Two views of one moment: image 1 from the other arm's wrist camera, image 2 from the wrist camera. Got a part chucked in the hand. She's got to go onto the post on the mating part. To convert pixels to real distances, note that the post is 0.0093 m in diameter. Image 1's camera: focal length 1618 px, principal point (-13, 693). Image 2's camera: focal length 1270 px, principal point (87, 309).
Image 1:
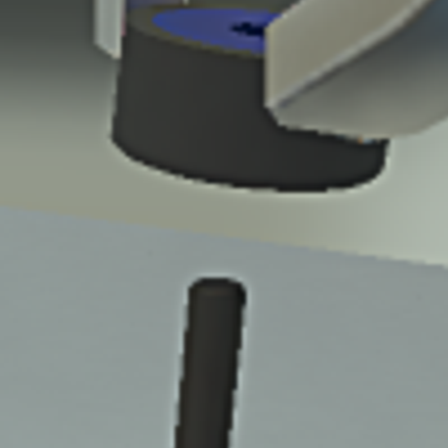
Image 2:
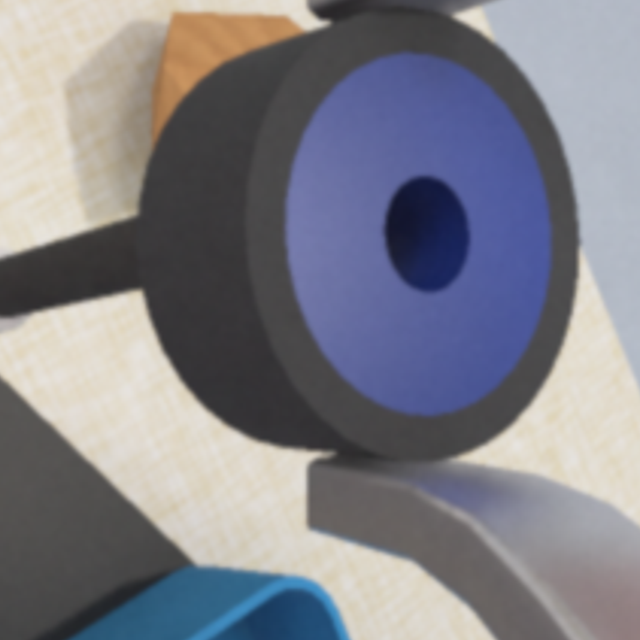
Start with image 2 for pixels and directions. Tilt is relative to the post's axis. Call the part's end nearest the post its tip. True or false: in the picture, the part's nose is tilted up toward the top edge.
True
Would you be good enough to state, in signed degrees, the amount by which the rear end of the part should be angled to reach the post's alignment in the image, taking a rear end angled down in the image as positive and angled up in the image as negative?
-4°
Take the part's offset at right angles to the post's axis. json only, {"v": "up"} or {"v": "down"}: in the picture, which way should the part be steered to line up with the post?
{"v": "up"}
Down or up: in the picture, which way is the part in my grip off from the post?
down
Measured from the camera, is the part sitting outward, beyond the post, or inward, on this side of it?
Inward
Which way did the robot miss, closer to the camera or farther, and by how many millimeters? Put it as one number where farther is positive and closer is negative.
-2.5 mm
